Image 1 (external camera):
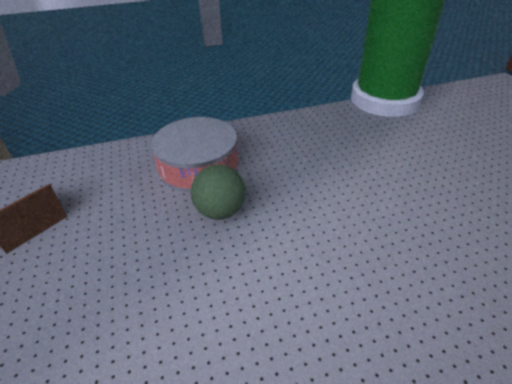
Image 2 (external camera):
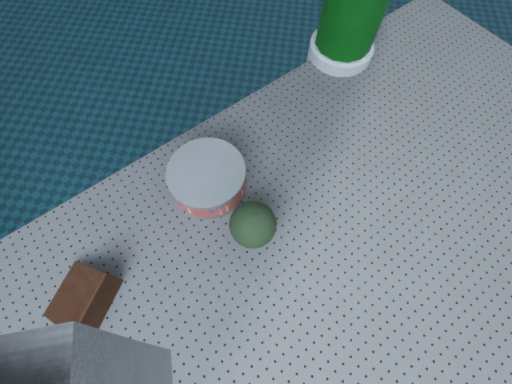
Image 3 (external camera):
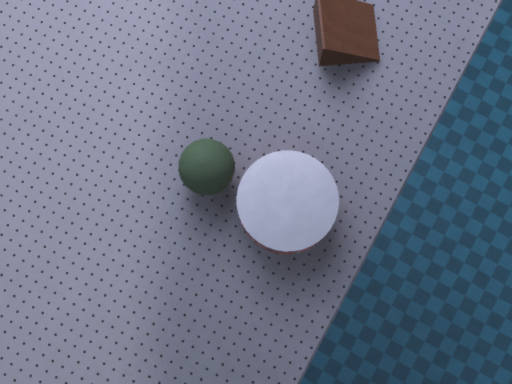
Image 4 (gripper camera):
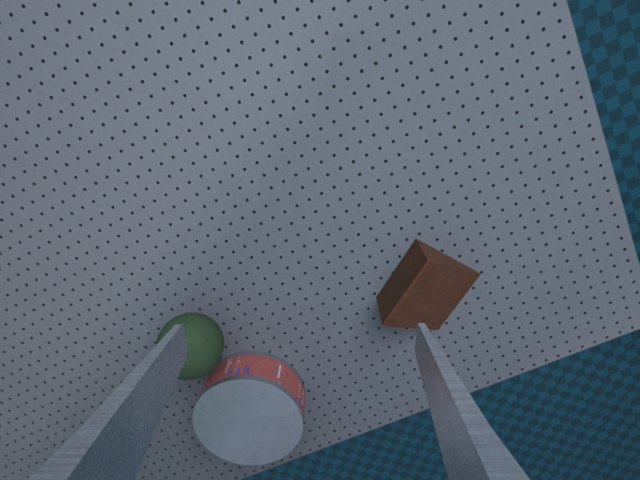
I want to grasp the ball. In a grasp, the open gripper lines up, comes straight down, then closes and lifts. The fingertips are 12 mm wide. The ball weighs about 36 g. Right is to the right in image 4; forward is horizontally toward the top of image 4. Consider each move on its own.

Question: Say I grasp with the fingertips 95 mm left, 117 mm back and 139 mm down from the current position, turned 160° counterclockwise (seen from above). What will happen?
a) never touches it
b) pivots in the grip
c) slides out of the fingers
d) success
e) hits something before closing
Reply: e

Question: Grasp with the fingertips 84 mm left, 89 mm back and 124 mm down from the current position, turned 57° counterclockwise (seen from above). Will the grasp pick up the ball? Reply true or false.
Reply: false

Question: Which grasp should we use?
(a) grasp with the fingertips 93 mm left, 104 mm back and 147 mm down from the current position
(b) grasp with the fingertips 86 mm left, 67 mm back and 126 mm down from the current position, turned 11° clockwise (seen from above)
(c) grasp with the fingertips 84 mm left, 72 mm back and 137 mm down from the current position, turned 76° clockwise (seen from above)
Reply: (a)

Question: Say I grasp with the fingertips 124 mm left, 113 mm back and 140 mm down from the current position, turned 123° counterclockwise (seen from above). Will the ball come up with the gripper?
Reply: No.

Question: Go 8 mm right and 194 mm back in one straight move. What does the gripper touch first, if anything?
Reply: Nothing

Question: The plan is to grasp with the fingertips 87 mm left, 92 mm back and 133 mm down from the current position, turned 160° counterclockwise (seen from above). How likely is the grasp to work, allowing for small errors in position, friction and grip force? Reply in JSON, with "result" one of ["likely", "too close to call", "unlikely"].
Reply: {"result": "too close to call"}
